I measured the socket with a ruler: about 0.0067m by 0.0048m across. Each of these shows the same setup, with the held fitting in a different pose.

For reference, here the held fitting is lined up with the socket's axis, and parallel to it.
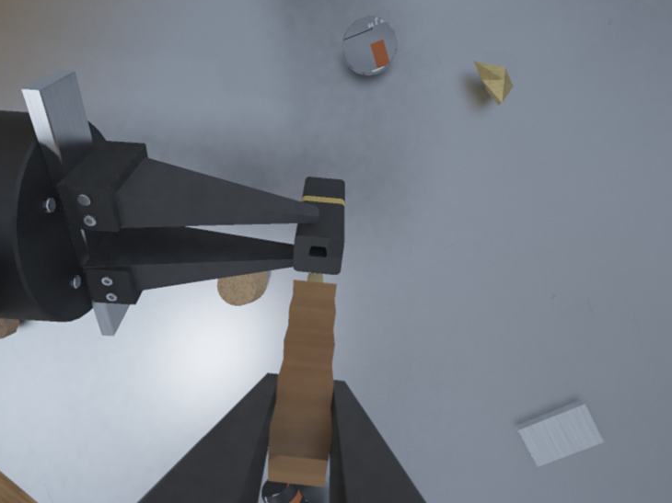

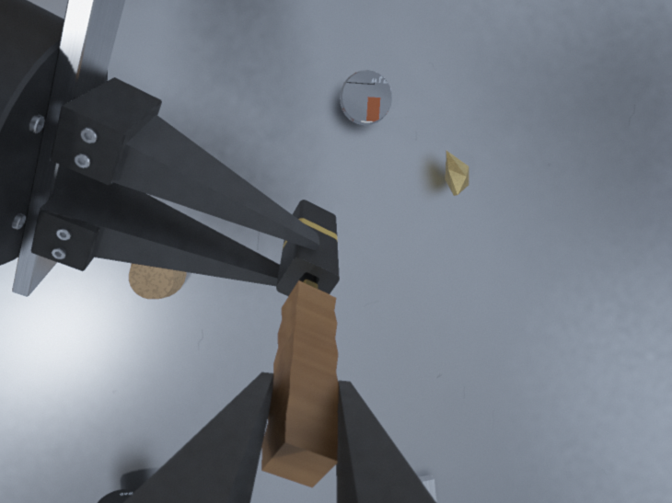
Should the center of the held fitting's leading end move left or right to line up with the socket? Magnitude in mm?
0.0 mm

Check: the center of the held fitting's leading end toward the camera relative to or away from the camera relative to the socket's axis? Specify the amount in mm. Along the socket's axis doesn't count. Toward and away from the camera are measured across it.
0.0 mm

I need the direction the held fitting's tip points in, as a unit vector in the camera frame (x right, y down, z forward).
[0.04, -0.52, 0.85]

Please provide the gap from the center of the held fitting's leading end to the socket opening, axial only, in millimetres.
3.4

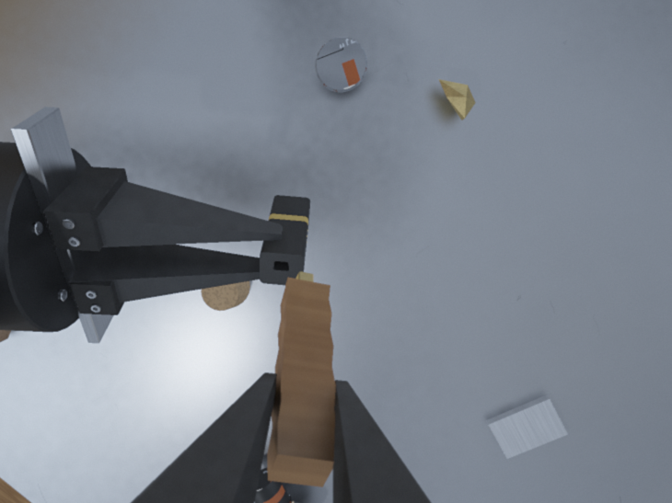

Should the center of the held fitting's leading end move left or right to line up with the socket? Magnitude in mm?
9.3 mm left

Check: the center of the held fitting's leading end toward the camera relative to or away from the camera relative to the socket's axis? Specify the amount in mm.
17.0 mm toward

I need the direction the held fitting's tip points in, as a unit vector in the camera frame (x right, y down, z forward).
[0.02, -0.59, 0.80]

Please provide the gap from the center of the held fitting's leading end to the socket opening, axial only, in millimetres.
24.9
